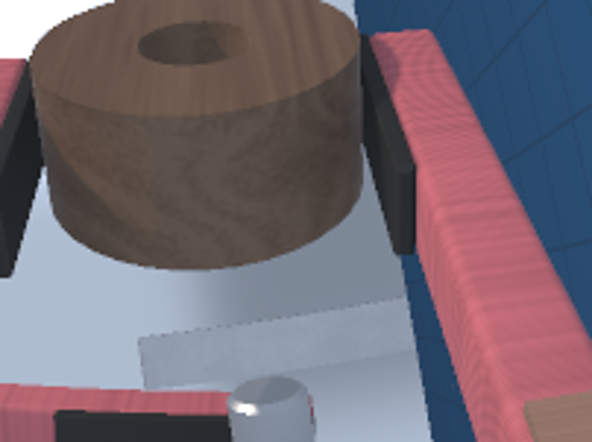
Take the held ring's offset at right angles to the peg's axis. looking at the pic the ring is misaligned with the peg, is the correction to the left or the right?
to the right
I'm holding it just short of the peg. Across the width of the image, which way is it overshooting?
To the left.
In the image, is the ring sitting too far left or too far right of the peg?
Left
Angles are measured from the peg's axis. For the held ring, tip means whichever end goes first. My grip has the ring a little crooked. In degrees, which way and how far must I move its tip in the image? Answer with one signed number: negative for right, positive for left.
-3.6°
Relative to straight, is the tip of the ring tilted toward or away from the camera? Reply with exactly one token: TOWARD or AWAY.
AWAY
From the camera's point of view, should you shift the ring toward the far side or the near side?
The near side
